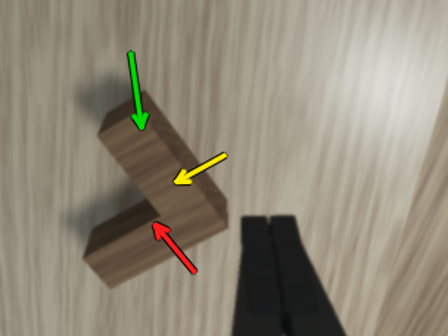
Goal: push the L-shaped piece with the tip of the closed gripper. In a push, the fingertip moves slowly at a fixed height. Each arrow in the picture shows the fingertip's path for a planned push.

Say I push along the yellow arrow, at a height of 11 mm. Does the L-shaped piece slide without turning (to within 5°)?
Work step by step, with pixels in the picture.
The push goes from (224, 155) to (176, 182).
In the picture, it goes mostly left.
The center of mass is at (155, 197).
The push's line passes through the center of mass.
Pushing left, through the center of mass, slides it with almost no turn.
Answer: Yes
